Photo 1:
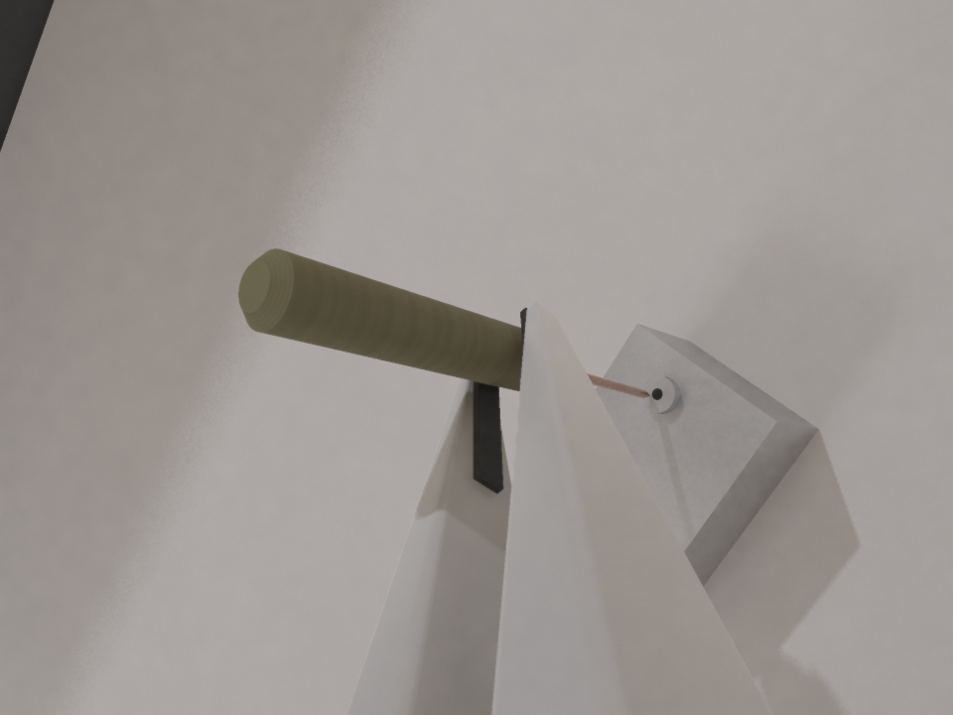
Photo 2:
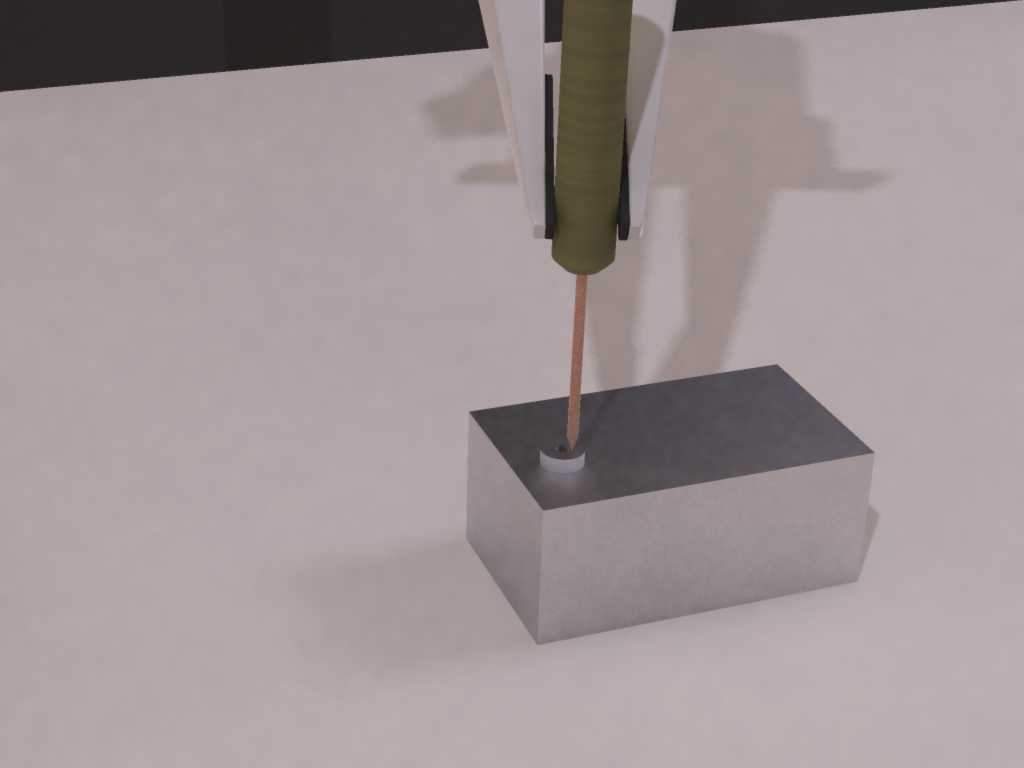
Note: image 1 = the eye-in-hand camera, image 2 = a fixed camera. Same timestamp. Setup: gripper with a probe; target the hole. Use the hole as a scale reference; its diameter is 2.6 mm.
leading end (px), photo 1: (649, 395)
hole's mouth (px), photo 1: (657, 394)
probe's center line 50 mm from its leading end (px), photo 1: (504, 355)
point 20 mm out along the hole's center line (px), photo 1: (611, 385)
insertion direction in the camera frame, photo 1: [0.63, 0.12, 0.77]
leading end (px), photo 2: (571, 449)
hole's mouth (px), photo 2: (562, 448)
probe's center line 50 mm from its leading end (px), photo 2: (586, 197)
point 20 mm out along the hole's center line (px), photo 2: (567, 349)
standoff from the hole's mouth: 0.2 mm
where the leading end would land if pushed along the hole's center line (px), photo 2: (571, 450)
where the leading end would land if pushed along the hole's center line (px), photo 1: (650, 395)
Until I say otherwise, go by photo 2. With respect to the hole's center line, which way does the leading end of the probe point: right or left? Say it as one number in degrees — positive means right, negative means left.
0
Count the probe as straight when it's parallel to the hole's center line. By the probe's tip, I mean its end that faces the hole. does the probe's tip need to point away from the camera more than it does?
no
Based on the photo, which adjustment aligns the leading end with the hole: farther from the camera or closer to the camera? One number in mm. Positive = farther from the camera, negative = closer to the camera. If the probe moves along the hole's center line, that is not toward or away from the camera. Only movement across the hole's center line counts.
0.5
